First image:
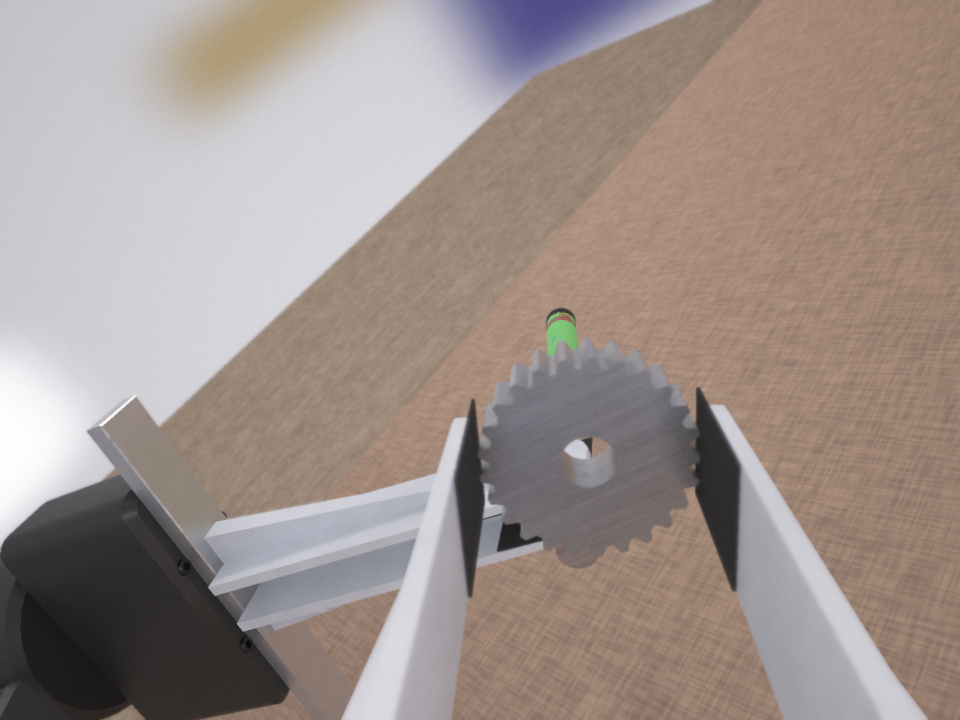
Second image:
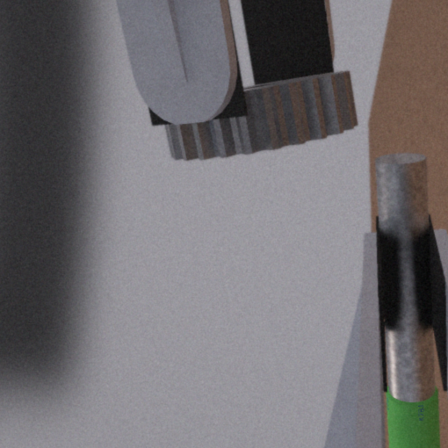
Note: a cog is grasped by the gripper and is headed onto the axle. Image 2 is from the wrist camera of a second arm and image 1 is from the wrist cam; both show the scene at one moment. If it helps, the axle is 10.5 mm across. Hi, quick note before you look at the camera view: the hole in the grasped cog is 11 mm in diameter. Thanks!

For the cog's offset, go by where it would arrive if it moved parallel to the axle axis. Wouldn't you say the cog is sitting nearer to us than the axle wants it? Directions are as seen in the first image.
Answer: Yes

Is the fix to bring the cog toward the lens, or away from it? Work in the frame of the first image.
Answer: Away from the lens, 33.1 mm.

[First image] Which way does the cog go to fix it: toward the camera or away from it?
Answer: Away from the camera, 33.1 mm.

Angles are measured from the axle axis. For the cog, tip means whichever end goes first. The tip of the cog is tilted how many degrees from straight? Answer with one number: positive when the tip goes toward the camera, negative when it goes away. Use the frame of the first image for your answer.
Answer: -6°

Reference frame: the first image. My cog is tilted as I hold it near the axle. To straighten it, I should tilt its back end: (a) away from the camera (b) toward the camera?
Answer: a

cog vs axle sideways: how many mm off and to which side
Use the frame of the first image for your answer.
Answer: 3.7 mm, right
